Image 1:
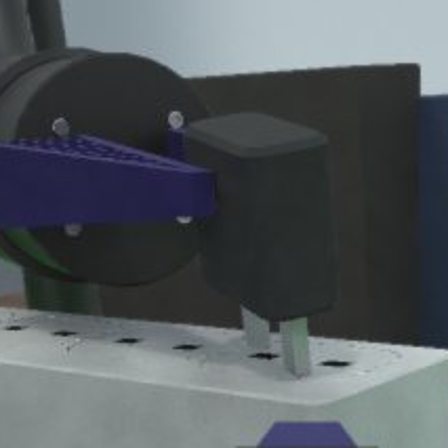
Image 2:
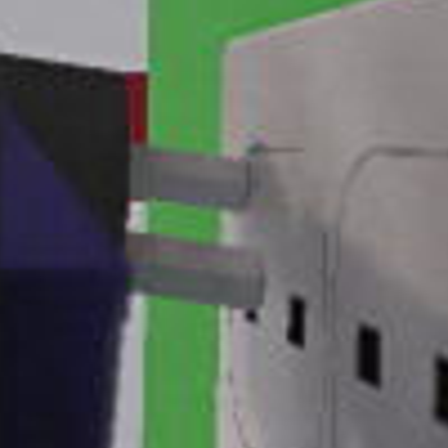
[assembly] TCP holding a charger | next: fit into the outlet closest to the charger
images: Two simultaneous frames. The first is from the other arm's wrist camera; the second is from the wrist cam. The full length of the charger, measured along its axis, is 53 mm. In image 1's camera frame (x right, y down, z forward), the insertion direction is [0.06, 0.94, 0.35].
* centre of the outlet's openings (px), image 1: [299, 359]
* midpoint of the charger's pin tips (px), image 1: [277, 358]
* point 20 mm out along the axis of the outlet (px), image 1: [294, 276]
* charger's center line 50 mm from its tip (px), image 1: [253, 143]
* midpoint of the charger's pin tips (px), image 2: [255, 231]
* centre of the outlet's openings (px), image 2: [272, 310]
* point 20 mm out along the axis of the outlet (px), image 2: [98, 311]
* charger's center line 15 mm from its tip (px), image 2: [125, 211]
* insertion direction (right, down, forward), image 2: [1.00, 0.00, 0.00]
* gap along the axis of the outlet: 2.1 mm
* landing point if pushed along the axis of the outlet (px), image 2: [272, 231]
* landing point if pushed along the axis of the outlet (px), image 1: [278, 367]
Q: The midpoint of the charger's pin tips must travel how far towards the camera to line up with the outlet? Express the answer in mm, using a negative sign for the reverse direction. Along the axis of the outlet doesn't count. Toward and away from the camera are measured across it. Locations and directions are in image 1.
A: -7.2
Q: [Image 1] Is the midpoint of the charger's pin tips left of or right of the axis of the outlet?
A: left
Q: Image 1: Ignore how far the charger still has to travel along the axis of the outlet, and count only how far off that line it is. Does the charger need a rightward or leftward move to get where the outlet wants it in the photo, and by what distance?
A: Rightward, 5.2 mm
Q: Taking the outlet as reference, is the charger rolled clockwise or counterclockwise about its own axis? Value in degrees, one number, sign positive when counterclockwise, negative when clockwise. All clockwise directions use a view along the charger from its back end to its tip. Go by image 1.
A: -25.9
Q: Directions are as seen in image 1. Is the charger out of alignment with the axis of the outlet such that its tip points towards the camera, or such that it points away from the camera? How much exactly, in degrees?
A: away, 9.3°
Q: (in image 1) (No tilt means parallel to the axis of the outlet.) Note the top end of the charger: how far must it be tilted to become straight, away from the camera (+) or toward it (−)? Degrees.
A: 9.3°
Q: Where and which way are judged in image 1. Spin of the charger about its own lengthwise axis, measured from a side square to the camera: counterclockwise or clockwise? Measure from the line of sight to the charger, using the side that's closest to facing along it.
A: counterclockwise
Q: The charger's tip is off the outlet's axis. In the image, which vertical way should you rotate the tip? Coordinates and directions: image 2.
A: Up
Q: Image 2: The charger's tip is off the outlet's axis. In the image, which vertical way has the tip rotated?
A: Down
